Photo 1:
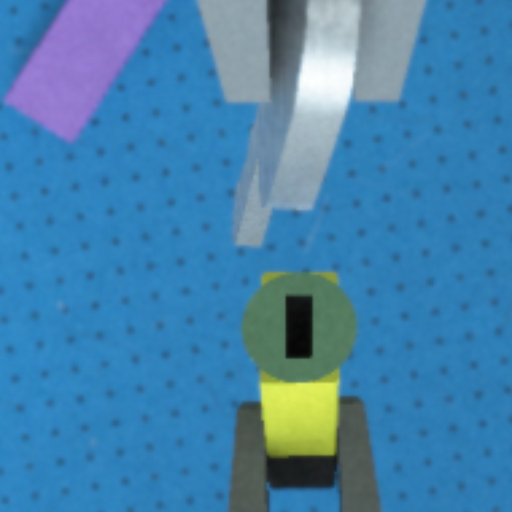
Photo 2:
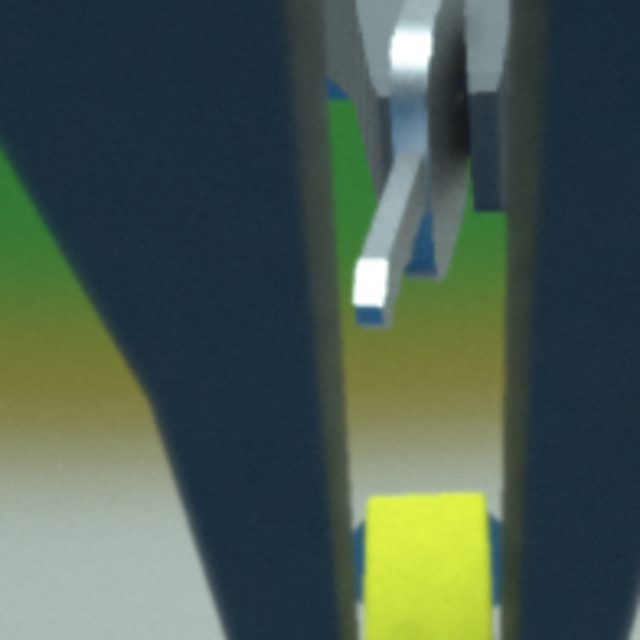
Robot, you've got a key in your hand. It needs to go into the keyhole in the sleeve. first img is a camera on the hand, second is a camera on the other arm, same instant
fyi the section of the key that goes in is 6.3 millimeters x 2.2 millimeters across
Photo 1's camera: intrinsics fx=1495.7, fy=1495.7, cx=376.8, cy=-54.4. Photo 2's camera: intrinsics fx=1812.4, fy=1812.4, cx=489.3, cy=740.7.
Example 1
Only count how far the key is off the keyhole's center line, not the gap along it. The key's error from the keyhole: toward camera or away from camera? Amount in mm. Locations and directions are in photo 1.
Toward camera, 2.4 mm.

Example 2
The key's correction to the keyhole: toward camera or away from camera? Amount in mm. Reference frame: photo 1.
Away from camera, 2.4 mm.

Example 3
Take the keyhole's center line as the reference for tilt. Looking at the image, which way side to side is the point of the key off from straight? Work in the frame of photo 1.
Left

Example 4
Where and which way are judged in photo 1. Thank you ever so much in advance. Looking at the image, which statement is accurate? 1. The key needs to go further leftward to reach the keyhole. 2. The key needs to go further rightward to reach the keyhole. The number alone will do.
2
